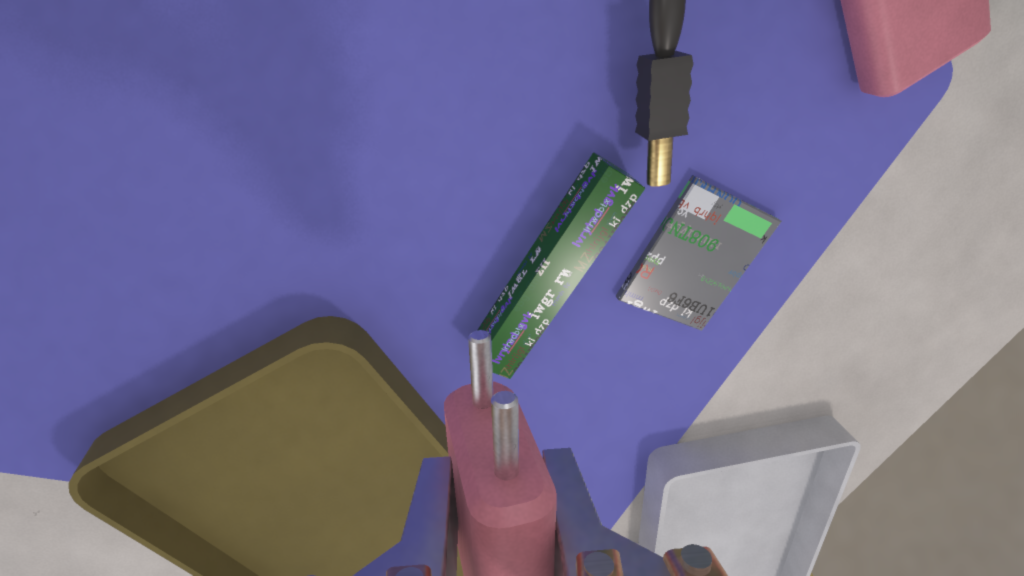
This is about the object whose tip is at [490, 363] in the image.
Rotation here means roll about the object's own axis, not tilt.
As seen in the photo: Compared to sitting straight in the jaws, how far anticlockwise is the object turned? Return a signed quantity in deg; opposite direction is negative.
11
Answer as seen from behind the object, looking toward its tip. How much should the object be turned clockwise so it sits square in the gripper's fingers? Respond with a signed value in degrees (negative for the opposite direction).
-11
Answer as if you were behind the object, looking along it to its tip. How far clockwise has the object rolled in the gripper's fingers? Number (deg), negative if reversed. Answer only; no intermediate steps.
11
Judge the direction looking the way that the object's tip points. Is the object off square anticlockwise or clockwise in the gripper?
clockwise
